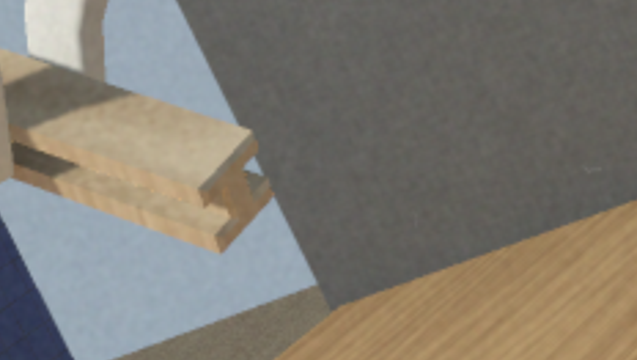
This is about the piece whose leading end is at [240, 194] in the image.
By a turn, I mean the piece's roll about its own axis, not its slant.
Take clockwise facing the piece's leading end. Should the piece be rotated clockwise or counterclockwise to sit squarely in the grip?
Clockwise
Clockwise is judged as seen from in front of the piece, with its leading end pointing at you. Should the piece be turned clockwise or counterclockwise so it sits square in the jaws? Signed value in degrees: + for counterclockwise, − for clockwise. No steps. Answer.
-17
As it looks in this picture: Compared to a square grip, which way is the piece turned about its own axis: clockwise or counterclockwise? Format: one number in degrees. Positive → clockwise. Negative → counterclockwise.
-17
